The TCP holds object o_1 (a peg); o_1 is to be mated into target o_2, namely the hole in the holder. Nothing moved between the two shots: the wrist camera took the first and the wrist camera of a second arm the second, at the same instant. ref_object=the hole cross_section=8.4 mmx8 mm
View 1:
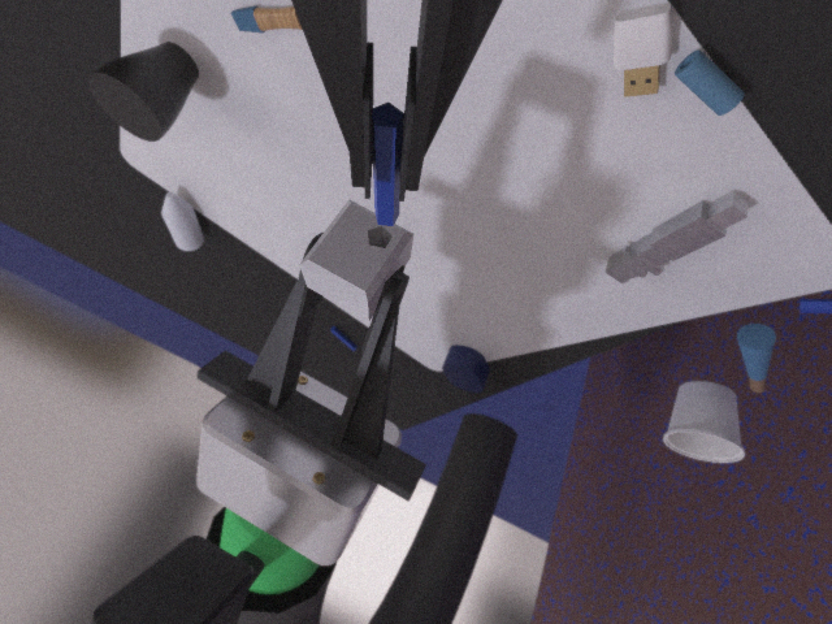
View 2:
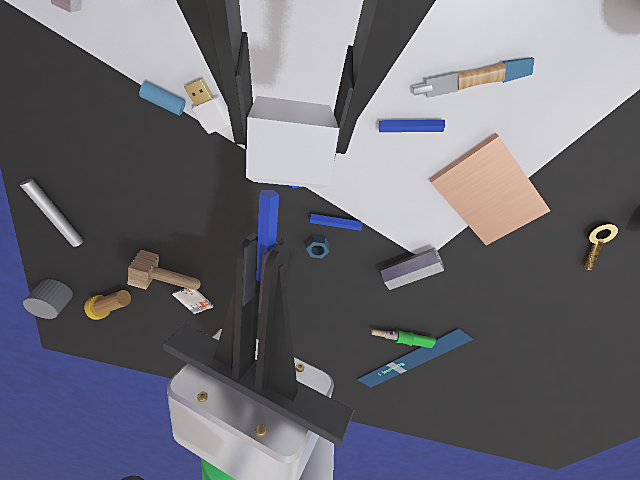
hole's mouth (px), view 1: (379,236)
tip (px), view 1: (386,216)
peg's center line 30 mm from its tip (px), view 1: (386,145)
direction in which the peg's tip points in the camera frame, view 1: [-0.07, 0.36, 0.93]
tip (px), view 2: (268,193)
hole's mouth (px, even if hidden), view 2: (276,162)
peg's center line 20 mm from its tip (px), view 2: (266,239)
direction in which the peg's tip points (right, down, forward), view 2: [0.12, -0.85, -0.52]
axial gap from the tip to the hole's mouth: 12.6 mm
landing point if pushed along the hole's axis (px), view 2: (270,160)
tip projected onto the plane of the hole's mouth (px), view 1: (386,238)
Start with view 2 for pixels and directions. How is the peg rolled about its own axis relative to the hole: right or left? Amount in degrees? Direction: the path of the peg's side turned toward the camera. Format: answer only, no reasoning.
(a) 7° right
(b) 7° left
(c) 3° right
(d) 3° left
b
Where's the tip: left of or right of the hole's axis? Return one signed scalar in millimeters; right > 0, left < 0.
-2.0
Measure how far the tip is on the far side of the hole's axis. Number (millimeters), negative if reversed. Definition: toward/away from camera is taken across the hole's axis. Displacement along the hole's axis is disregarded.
0.7
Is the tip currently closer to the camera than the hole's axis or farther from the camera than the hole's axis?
farther
